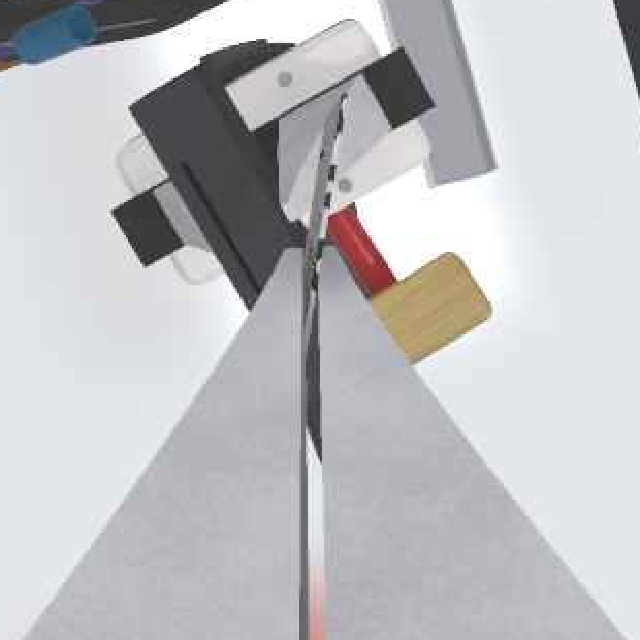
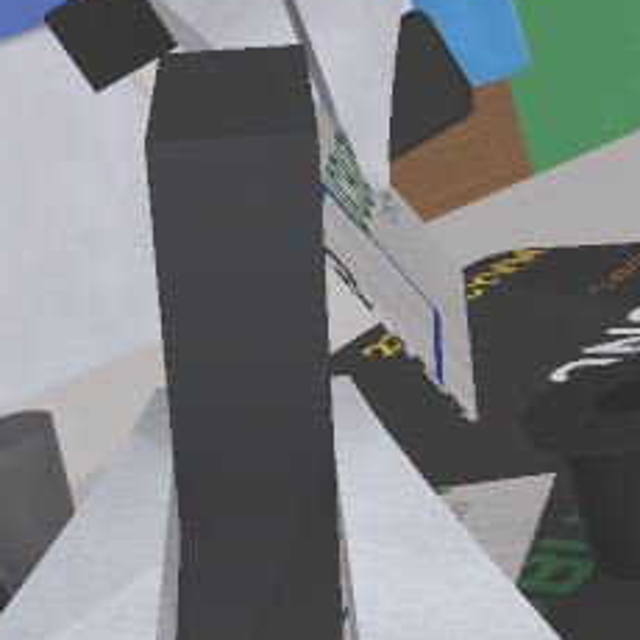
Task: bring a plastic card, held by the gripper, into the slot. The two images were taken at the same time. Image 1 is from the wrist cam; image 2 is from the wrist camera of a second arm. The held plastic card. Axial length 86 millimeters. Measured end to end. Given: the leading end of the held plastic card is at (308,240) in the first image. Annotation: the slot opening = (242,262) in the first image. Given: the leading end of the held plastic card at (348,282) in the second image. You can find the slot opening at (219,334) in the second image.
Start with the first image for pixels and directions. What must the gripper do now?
Tilt the plastic card's back end 10 degrees down in the image, pivoting on its tip. Twist it 38 degrees counterclockwise, as seen from its back end. Shift the plastic card 15.6 mm left and 8.6 mm down in the image. Then slide it straight in.
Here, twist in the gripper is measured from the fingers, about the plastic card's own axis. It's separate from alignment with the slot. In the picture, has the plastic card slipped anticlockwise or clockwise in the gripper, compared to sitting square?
clockwise
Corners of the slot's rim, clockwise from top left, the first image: (182,167), (187,164), (299,355), (294,357)
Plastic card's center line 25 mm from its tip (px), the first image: (310,247)
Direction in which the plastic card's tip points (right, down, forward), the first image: [0.00, -0.01, 1.00]
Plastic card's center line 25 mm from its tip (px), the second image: (355,239)
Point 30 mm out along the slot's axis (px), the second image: (220,249)
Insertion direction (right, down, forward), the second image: [-0.01, 0.37, -0.93]
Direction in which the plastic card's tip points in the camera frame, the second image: [-0.12, 0.25, -0.96]
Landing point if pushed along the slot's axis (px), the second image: (355,324)
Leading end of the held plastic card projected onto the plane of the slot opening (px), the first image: (308,227)
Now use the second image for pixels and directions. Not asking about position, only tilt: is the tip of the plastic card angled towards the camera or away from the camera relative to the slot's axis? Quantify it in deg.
8 degrees towards
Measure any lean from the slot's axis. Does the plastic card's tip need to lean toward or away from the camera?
It needs to lean away from the camera.
